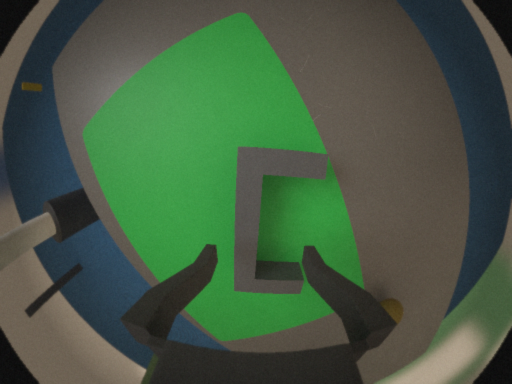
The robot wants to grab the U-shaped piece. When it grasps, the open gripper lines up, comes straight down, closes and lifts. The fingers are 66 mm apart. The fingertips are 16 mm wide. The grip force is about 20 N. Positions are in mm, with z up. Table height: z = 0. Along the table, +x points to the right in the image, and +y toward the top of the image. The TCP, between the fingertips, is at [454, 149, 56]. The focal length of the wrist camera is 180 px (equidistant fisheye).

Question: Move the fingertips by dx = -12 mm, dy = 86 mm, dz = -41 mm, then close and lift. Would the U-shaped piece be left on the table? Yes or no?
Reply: Yes

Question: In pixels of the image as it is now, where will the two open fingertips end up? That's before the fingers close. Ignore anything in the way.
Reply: [209, 139] and [285, 138]

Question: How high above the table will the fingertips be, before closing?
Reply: 15 mm
